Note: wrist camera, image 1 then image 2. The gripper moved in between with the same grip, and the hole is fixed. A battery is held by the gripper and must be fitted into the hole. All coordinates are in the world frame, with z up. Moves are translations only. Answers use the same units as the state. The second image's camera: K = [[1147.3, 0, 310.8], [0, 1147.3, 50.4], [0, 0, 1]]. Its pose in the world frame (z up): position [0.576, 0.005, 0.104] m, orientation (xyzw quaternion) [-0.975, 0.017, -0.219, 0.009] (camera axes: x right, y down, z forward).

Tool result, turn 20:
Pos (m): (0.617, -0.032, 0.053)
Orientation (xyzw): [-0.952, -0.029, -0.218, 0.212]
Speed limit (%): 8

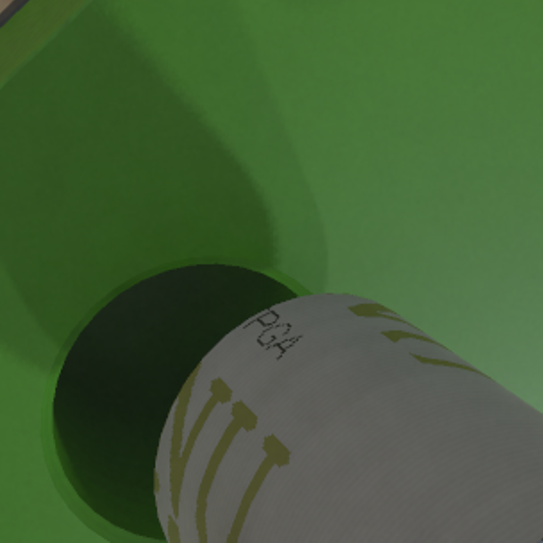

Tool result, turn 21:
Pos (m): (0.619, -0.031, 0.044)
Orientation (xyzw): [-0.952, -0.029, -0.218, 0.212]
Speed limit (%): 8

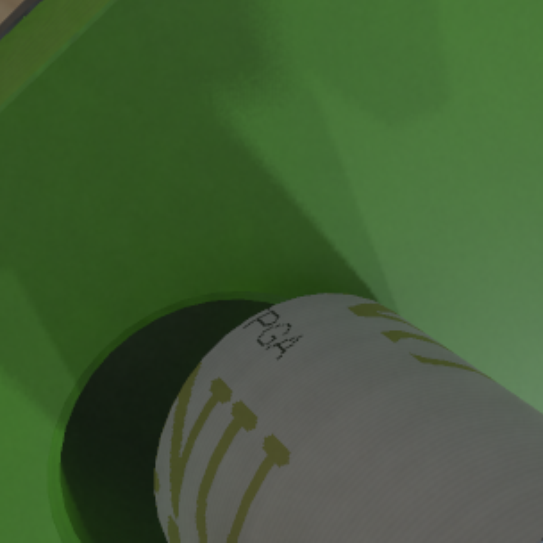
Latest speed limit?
8%
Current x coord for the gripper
0.619 m
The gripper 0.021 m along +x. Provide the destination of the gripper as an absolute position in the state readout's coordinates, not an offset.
(0.640, -0.031, 0.044)
